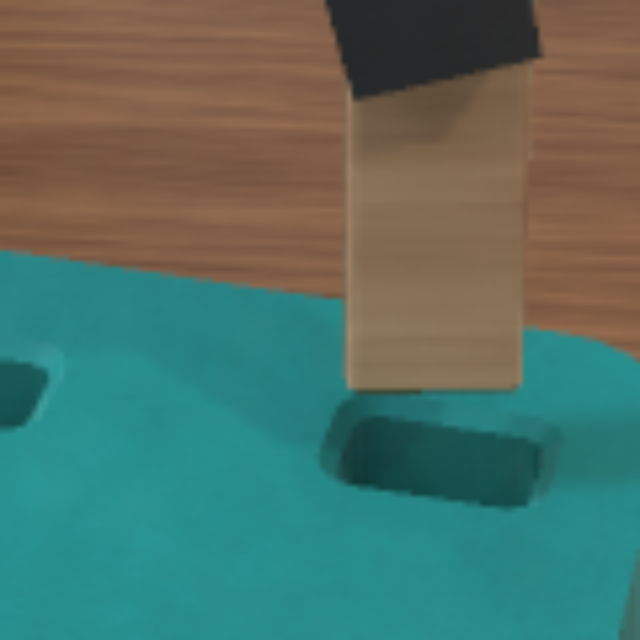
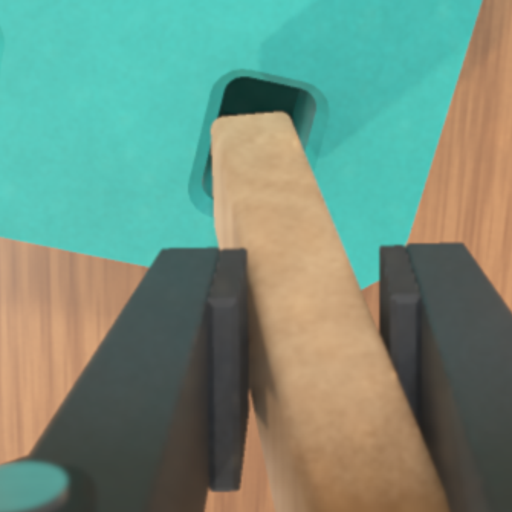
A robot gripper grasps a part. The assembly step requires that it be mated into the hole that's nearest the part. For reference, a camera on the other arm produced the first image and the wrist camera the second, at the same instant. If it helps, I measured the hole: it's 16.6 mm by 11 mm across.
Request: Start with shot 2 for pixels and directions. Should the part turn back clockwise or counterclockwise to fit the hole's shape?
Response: clockwise
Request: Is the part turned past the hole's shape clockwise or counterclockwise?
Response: counterclockwise
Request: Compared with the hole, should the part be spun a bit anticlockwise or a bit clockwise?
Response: clockwise
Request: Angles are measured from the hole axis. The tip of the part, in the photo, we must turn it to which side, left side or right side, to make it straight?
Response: right
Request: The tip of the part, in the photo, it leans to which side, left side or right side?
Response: left
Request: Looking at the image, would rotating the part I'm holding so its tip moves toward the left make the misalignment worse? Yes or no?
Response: Yes
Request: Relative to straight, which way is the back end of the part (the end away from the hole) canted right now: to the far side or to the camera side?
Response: Camera side
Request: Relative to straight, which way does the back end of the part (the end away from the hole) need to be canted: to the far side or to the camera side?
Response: Far side
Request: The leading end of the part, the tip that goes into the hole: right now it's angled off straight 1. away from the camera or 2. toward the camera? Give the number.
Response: 1
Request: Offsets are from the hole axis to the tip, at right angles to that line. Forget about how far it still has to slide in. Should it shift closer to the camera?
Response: No
